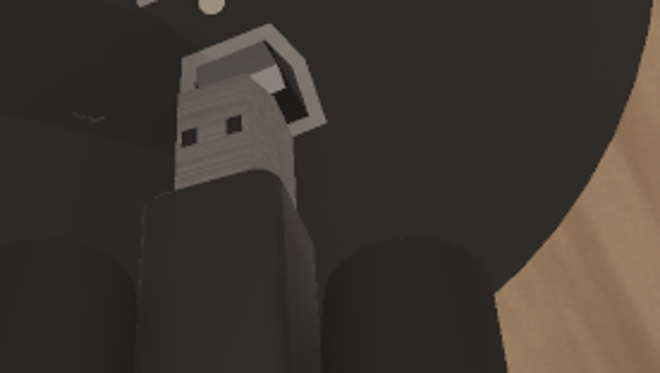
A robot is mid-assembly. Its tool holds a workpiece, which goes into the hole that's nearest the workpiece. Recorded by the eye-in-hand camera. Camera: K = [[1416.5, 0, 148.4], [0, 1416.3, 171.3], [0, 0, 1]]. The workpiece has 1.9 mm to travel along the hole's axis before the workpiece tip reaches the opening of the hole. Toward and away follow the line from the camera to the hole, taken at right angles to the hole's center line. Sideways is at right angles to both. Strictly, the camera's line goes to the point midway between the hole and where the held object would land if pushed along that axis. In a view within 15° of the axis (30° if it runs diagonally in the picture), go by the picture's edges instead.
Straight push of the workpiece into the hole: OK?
Not yet. Swing the workpiece's back end 16.5° to the right and 12.7° nearer to the camera, pivoting on its tip. Roll it 3.4° clockwise, as seen from its back end. Shift the workpiece 1.9 mm to the right. Then slide it straight in.
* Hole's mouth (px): (246, 94)
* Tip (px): (228, 115)
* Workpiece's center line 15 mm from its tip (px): (229, 255)
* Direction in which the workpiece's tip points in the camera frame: [0.04, -0.69, 0.72]
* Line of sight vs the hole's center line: 25.1°
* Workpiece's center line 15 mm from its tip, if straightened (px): (268, 199)
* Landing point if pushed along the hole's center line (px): (224, 105)
